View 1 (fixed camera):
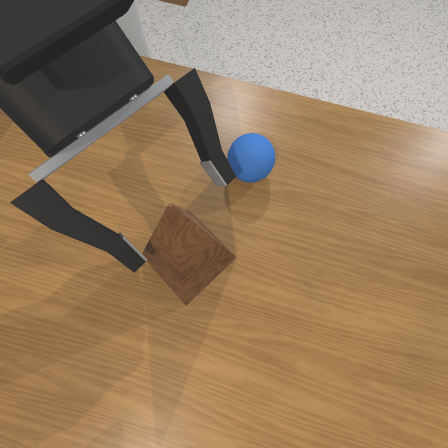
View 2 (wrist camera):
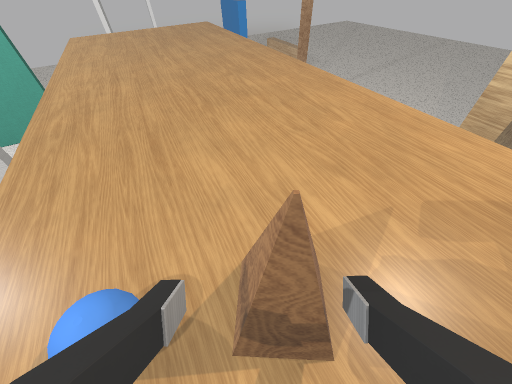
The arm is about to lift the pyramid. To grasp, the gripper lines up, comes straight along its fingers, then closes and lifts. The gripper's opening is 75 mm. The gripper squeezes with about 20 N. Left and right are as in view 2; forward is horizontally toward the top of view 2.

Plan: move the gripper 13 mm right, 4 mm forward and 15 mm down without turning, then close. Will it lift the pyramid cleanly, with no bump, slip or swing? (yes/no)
yes
